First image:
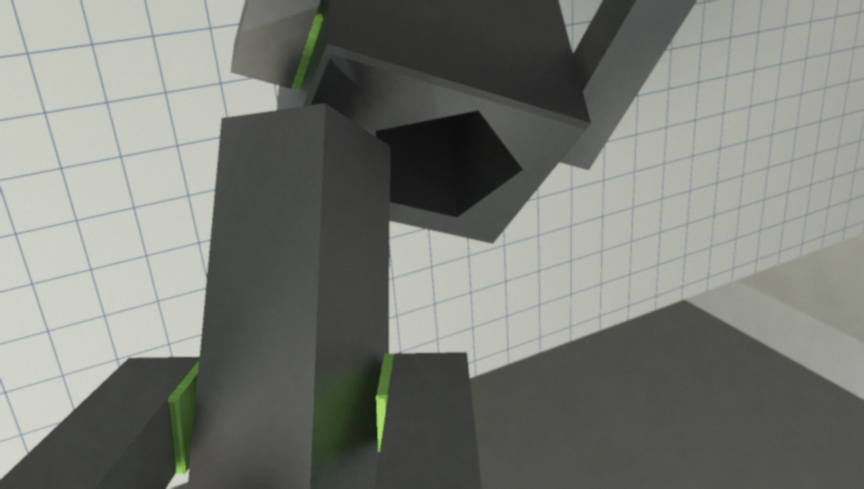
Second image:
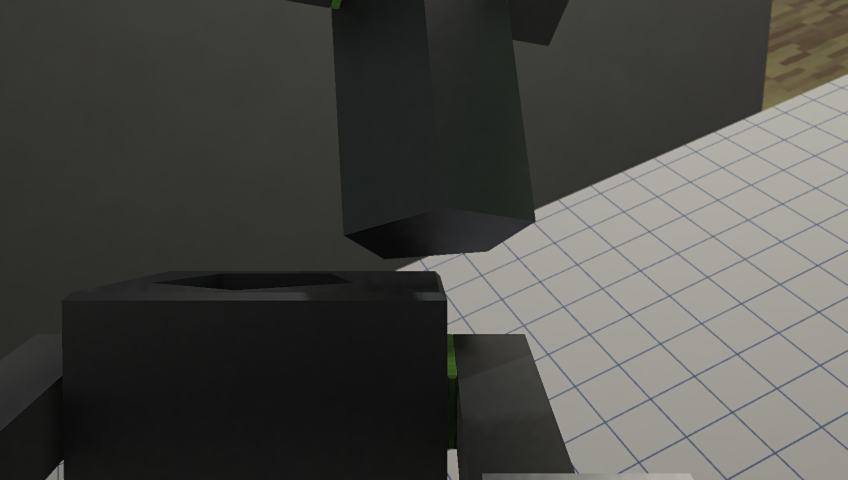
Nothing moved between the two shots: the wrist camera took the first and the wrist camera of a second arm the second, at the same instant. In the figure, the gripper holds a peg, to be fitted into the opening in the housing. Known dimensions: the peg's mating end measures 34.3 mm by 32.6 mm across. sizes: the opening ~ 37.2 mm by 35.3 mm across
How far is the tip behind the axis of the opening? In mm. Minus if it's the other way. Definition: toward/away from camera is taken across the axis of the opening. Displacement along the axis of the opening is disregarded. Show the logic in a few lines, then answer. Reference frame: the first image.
The first image: tip at (302, 144), opening at (441, 167)
The second image: tip at (439, 236), opening at (259, 279)
Let g be the gap along the axis, d the offset away from the first image's camera, and s the offset to the right in the first image
s ≈ -30.2 mm
In the first image it looks -7.3 mm out along the axis: 0.74 g + 0.67 d + 0.08 s = -7.3
In the second image it looks 7.4 mm out along the axis: 1.0 g + 0.08 d - 0.01 s = 7.4
Solving: g = 8.4 mm, d = -16.6 mm
=> -16.6
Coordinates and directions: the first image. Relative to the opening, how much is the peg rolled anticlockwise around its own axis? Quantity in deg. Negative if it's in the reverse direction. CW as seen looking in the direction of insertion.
2
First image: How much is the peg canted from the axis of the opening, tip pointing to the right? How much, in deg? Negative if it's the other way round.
2
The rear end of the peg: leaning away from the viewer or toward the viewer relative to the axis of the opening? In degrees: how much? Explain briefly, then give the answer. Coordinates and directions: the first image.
If it were straight, the peg would be seen about 46° from end-on
It's seen about 63° from end-on
Its rear end leans 63 - 46 = 17° away from the viewer, so its tip points toward the viewer
=> 17° away
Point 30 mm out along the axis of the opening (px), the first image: (450, 273)
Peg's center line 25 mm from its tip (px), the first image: (297, 259)
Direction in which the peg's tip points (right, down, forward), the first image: [-0.01, -0.94, 0.34]
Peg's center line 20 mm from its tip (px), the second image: (429, 136)
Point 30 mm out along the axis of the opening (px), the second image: (259, 122)
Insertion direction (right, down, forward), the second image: [0.00, 1.00, 0.02]
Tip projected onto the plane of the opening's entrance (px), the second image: (438, 282)
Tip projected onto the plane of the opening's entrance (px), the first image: (304, 116)
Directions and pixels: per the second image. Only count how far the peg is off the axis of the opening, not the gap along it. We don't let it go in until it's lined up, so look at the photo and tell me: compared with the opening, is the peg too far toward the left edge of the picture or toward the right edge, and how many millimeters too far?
Toward the right edge, 33.5 mm
